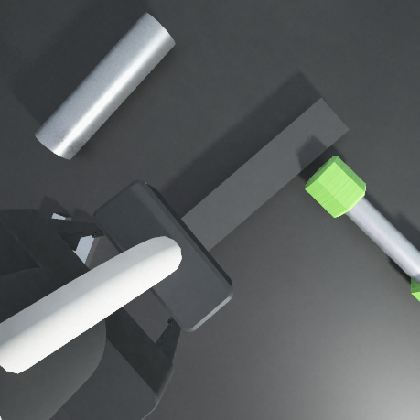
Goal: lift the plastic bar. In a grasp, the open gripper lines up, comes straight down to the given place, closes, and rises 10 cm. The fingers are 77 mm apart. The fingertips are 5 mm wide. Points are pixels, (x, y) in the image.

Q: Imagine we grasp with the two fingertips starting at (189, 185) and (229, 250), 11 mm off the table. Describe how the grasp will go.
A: It's held firmly, and lifts cleanly.
